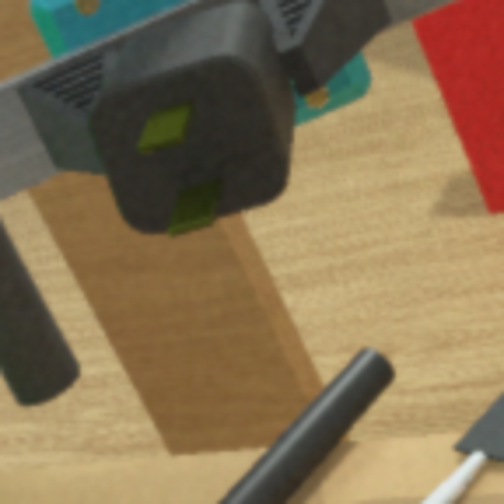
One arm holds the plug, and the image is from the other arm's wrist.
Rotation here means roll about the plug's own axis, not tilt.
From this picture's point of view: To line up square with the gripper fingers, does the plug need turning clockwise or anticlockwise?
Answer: anticlockwise
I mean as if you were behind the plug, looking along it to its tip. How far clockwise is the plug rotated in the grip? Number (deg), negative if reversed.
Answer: -6
